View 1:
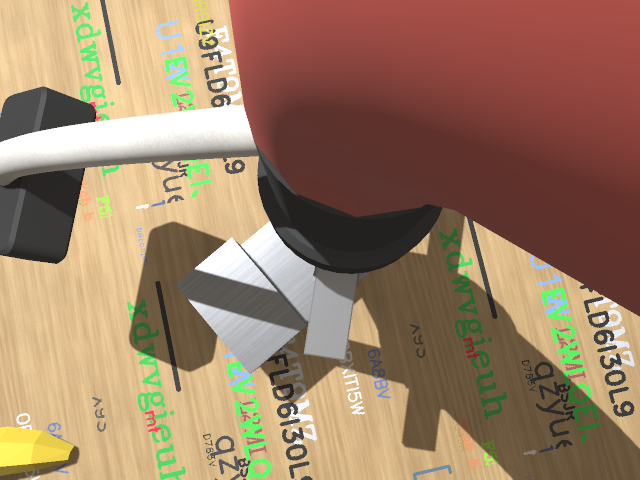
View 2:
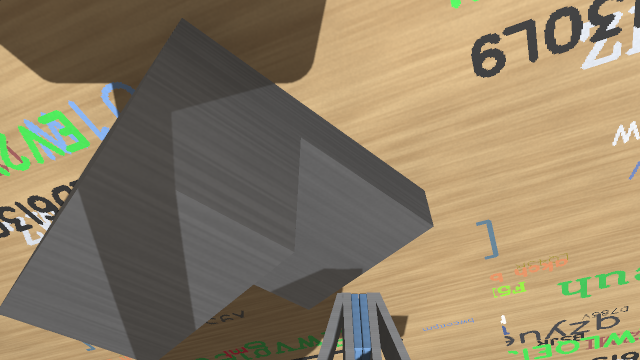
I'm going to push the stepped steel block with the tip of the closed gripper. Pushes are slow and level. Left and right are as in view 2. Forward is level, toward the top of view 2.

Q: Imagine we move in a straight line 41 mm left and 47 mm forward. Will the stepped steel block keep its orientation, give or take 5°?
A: No.
